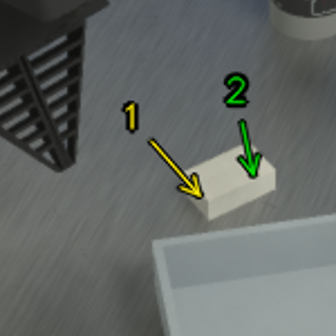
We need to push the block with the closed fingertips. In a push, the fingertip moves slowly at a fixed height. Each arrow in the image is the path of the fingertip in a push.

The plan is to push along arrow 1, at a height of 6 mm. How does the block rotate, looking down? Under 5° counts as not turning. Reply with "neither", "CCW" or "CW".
CCW
